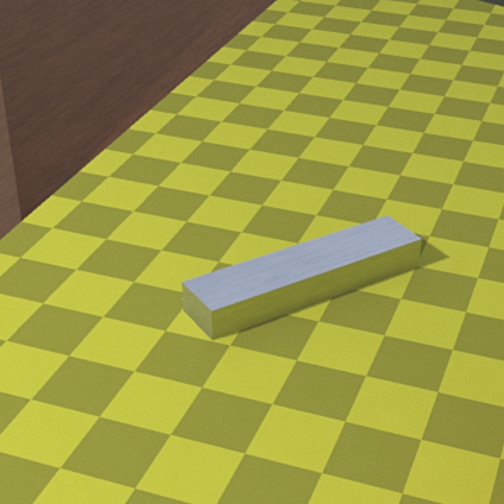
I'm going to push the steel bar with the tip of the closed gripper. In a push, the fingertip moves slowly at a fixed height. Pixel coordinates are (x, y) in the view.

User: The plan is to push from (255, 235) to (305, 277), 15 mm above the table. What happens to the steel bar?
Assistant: It slides, and turns counterclockwise by about 25° (seen from above).
